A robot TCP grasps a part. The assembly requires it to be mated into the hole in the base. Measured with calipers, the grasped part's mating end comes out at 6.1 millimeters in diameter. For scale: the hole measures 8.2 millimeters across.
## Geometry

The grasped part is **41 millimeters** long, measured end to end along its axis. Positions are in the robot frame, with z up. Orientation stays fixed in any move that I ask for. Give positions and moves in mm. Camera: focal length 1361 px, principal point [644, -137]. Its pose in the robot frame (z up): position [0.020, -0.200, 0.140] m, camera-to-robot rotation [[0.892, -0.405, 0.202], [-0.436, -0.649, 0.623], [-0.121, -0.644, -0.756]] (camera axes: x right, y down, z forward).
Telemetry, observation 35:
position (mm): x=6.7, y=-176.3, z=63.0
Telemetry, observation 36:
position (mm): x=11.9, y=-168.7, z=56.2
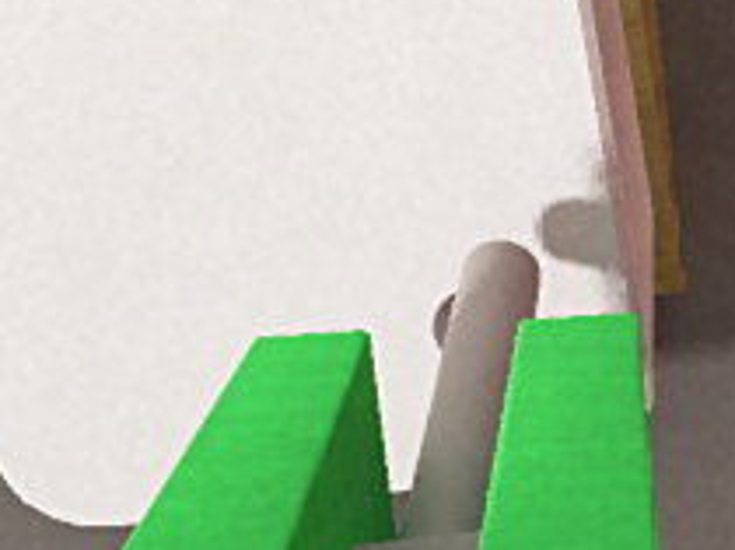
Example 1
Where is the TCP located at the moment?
x=11.9, y=-168.7, z=56.2
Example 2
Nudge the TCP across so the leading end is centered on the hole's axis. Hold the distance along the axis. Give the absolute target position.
x=6.0, y=-172.2, z=48.0
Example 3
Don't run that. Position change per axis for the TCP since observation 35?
x=5.2, y=7.6, z=-6.8
